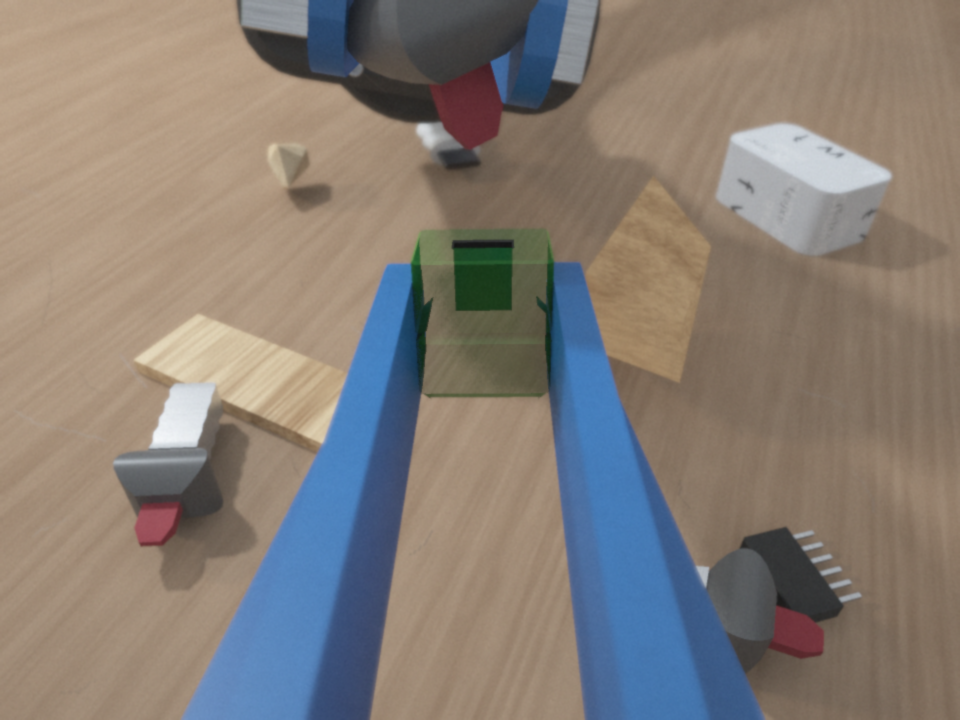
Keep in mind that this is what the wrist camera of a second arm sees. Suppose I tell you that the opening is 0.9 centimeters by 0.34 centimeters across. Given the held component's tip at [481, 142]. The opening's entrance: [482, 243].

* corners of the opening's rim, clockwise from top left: [454, 240], [511, 239], [512, 247], [453, 247]
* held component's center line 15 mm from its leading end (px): [447, 34]
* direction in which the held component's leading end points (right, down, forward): [0.30, 0.79, 0.53]
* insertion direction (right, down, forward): [0.02, 0.88, 0.48]
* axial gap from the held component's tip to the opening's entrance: 15.1 mm
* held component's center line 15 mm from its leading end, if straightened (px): [479, 27]
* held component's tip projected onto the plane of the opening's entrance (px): [483, 242]
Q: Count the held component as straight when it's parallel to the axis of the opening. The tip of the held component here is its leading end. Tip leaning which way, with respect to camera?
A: Away from the camera.
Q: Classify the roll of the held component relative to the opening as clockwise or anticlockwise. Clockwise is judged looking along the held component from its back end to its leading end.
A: anticlockwise
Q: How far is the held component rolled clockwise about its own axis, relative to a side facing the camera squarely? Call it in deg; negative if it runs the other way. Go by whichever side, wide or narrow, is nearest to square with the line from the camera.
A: -27
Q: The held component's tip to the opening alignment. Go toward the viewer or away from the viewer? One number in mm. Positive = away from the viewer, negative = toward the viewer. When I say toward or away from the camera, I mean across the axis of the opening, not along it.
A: -0.5
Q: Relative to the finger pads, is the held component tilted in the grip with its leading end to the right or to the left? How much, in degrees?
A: right, 27°
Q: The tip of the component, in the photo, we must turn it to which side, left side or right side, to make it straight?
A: left
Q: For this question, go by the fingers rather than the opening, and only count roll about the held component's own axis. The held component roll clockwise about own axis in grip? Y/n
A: no
